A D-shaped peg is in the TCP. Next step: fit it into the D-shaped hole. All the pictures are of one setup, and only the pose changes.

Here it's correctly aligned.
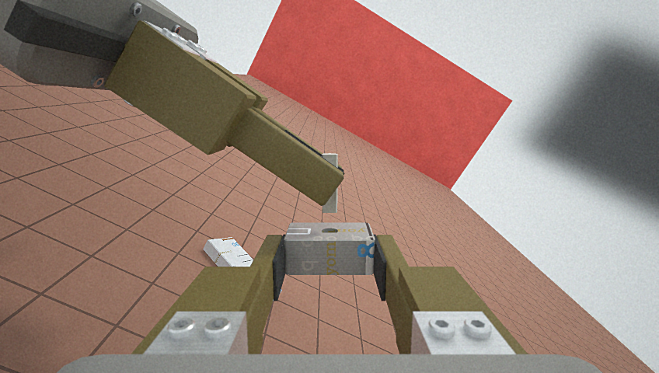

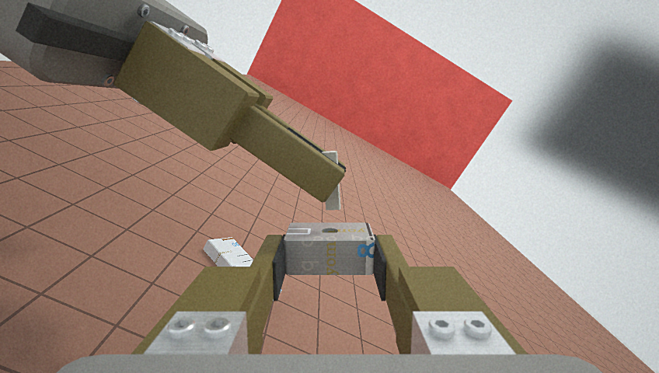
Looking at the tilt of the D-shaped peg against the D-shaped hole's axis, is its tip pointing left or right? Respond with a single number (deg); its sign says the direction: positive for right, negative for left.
4

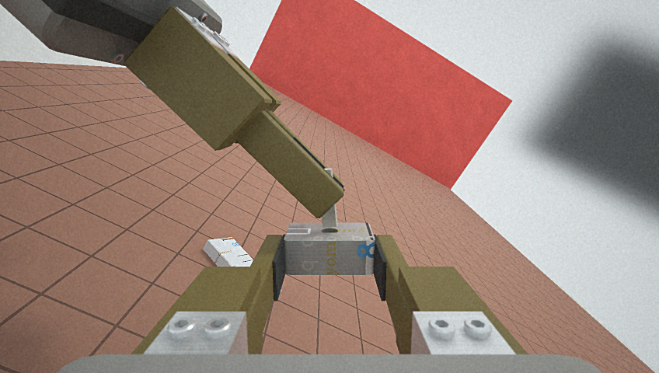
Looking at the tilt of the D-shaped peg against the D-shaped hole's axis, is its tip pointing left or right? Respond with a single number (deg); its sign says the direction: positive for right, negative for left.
6

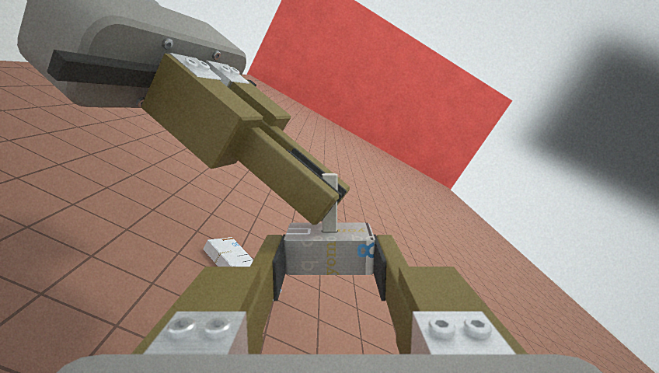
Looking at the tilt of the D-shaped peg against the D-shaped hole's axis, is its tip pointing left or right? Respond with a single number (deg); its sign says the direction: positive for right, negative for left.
0

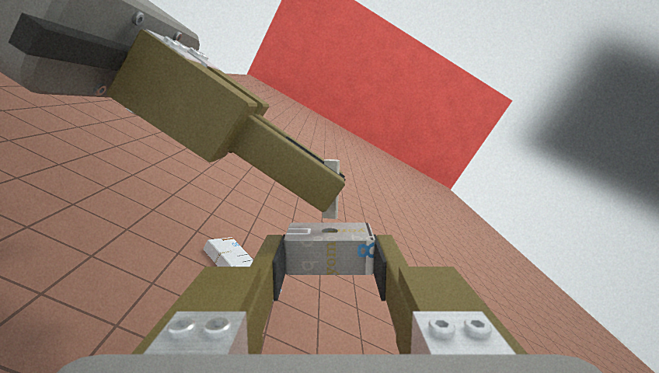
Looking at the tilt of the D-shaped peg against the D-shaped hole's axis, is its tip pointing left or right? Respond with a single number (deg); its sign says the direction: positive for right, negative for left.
-2

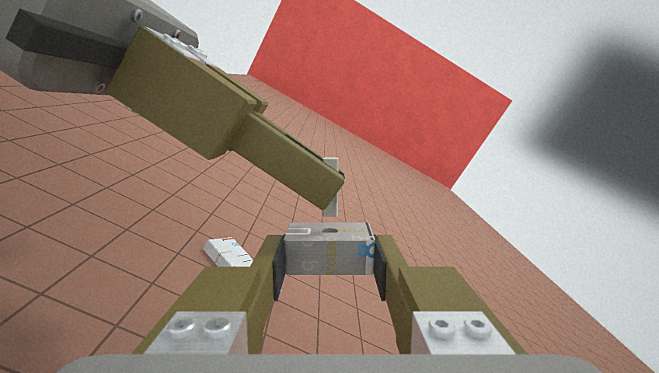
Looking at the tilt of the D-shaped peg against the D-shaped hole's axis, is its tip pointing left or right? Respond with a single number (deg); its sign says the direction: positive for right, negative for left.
0

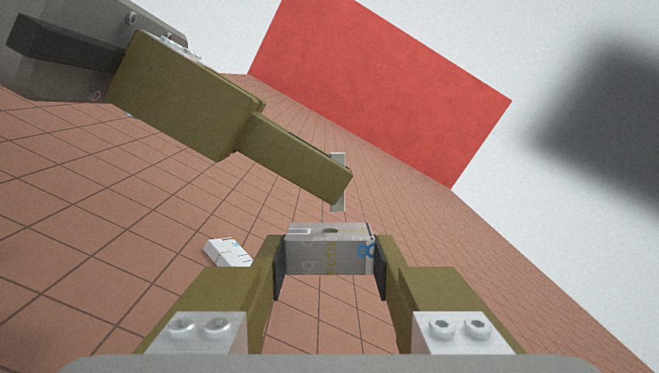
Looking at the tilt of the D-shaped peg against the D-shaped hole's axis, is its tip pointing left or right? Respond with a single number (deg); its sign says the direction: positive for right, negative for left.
0

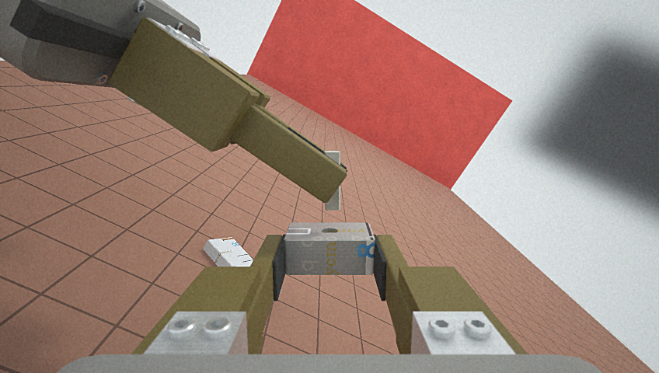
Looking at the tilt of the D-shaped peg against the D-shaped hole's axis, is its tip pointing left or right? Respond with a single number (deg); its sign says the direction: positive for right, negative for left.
0
